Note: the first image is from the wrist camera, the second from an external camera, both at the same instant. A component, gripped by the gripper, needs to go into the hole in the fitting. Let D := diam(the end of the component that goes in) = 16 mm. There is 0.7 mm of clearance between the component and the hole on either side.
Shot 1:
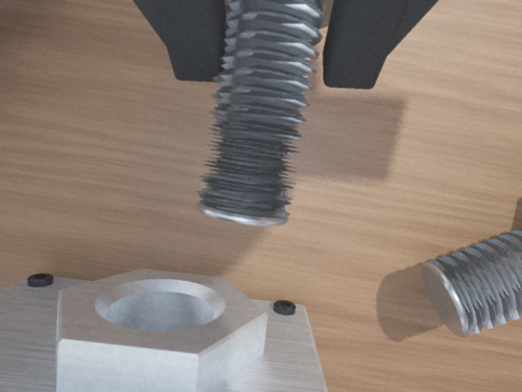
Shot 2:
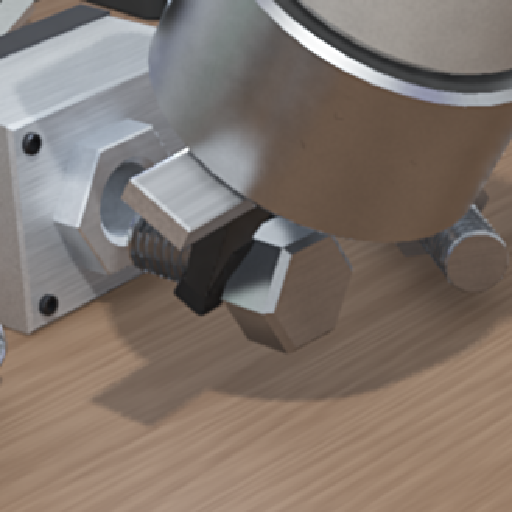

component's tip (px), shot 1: (242, 215)
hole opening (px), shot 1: (163, 300)
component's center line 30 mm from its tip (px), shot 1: (272, 27)
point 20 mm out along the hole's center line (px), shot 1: (173, 182)
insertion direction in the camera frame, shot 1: [-0.11, 0.99, 0.10]
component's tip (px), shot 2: (150, 236)
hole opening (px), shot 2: (131, 201)
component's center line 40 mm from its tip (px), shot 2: (285, 282)
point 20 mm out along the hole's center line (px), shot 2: (199, 221)
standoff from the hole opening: 16 mm
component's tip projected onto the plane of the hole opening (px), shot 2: (96, 219)
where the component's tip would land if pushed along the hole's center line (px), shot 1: (232, 307)

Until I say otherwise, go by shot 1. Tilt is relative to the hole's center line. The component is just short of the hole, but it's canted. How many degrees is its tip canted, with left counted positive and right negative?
+3°
